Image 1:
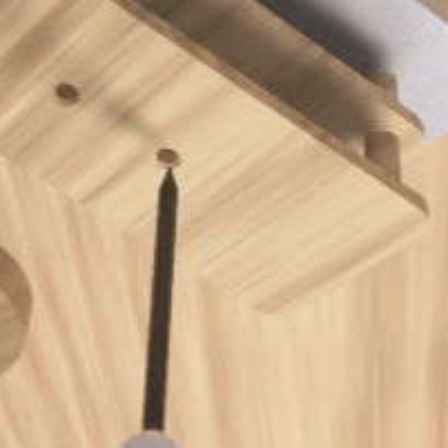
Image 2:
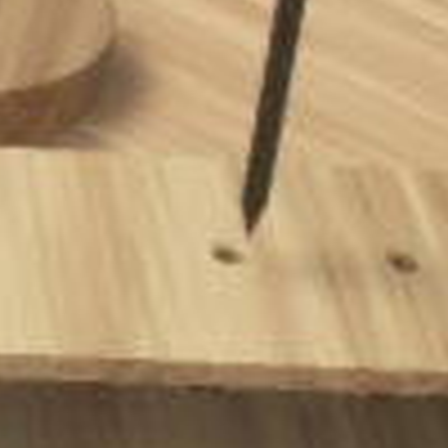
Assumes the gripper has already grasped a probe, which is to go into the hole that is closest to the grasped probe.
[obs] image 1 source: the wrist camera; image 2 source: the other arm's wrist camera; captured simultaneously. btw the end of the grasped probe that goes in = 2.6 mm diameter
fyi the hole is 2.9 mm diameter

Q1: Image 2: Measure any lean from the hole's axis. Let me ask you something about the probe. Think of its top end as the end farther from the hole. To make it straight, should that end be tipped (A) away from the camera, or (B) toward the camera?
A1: A

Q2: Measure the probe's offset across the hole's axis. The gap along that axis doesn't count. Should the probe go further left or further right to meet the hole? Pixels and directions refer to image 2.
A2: left

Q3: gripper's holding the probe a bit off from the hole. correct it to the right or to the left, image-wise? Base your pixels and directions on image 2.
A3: to the left

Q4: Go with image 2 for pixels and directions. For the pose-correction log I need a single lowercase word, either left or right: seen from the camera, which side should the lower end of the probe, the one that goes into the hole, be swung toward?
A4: left

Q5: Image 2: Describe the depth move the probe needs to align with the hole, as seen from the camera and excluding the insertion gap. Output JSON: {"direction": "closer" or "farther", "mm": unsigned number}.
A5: {"direction": "farther", "mm": 1.7}

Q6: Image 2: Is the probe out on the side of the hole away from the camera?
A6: No

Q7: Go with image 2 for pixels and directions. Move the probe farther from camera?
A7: Yes
